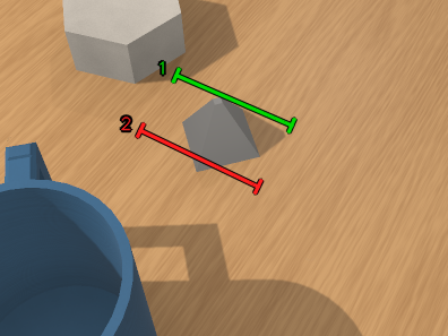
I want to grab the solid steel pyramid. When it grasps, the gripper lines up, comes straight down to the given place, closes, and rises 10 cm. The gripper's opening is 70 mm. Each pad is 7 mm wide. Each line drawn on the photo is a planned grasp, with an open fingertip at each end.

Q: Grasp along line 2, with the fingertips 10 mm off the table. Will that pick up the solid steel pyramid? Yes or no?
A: No
